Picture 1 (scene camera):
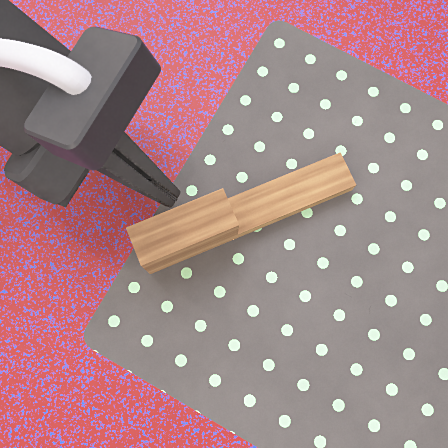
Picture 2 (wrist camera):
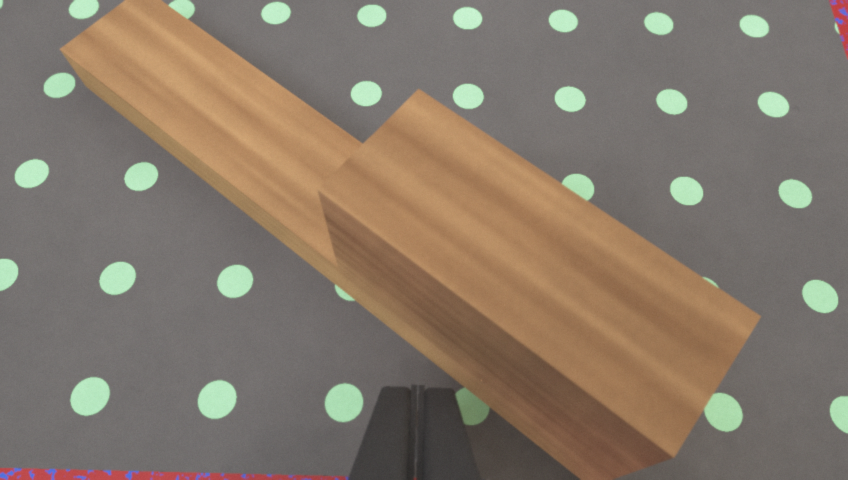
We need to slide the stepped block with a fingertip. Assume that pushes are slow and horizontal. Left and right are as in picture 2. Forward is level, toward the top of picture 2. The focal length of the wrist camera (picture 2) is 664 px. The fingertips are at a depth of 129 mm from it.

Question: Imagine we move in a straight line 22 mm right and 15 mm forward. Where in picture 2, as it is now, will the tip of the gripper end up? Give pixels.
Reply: [527, 330]

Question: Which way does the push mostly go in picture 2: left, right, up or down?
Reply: right

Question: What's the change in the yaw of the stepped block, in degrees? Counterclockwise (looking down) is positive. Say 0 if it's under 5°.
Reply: 12
